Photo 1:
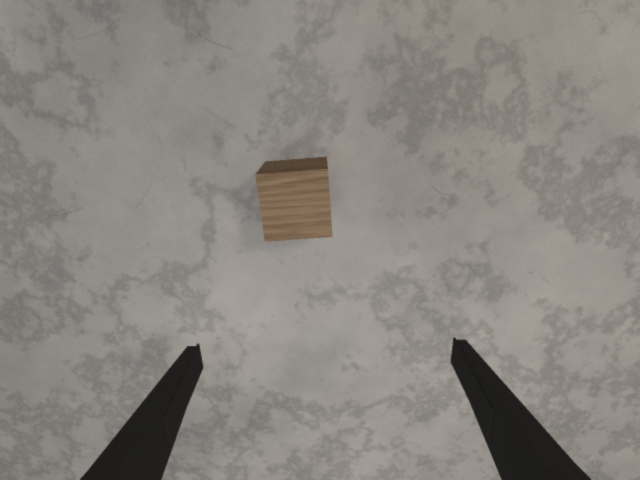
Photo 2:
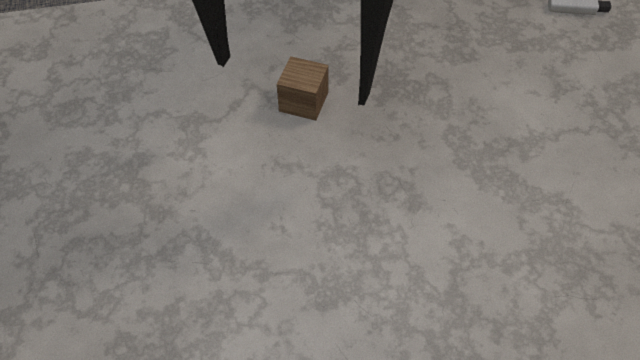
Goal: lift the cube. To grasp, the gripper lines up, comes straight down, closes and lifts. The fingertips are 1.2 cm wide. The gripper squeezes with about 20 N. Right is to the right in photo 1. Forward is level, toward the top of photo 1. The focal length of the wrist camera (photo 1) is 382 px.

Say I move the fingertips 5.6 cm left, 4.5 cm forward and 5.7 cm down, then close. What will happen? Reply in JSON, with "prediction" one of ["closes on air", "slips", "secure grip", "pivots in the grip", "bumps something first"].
{"prediction": "bumps something first"}

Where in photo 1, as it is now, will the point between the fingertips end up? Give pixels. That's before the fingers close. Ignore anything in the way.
(210, 201)

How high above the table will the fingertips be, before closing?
1.8 cm
